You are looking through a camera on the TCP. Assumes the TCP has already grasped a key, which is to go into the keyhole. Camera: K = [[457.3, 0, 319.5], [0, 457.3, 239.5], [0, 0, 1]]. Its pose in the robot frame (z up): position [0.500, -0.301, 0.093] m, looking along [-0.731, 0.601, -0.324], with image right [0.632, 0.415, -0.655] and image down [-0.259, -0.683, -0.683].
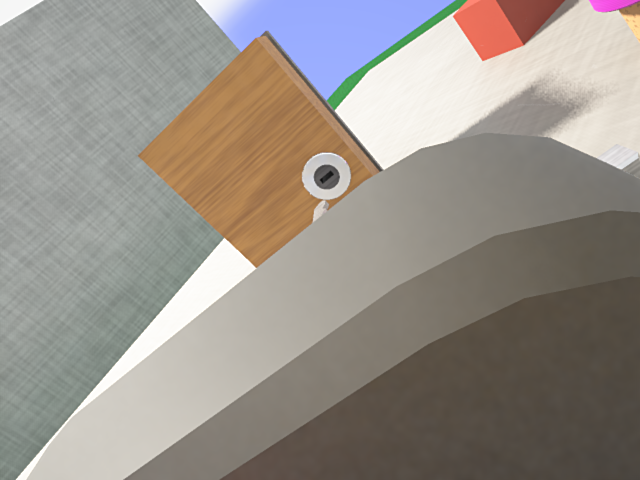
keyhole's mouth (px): (326, 177)
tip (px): (322, 203)
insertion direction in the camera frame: [-0.01, -0.42, 0.91]
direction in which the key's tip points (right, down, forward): [0.04, -0.41, 0.91]
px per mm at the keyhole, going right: 2.1
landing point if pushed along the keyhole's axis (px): (321, 171)
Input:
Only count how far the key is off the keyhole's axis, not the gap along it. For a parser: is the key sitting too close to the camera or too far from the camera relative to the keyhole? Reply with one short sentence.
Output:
It is too close to the camera.
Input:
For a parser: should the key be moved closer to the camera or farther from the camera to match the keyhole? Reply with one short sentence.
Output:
It should be moved farther from the camera.
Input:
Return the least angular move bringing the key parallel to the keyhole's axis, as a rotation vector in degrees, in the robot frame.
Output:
[2, 1, 1]
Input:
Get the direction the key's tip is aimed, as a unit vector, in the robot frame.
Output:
[-0.54, 0.84, -0.04]
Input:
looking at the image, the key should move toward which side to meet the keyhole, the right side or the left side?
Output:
the right side
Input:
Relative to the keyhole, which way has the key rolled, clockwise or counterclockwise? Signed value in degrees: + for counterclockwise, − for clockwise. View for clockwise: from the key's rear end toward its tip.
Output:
0.0
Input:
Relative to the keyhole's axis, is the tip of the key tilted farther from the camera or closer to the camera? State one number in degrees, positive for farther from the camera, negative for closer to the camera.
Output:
1.0
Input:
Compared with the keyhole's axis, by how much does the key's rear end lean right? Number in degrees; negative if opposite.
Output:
-2.4
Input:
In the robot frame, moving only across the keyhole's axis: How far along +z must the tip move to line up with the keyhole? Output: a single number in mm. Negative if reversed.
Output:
-3.8
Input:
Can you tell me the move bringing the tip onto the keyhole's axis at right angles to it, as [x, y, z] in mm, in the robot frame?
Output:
[-0.1, -0.1, -3.8]
